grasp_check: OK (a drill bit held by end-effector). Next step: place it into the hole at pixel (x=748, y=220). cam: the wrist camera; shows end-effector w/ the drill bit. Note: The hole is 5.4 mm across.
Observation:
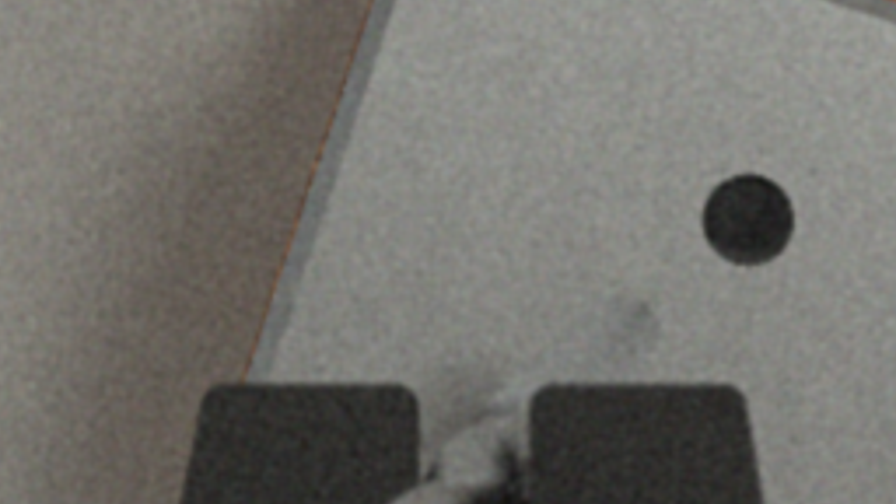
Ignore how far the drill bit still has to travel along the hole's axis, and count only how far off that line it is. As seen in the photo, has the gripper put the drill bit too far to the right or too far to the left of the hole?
It has put it too far to the left.
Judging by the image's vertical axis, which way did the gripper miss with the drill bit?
Down
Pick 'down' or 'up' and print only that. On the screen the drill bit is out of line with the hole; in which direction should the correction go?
up
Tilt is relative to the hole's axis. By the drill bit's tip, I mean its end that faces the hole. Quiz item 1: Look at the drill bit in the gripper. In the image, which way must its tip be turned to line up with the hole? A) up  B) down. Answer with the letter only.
B
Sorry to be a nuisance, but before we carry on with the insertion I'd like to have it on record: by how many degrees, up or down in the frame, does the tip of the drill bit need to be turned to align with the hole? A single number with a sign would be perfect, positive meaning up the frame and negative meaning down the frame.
-2°
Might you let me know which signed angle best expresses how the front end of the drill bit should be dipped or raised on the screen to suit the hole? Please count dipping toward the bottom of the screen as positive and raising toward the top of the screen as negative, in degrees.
+2°
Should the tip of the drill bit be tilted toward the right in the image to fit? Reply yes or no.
no
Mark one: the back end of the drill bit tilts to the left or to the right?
left
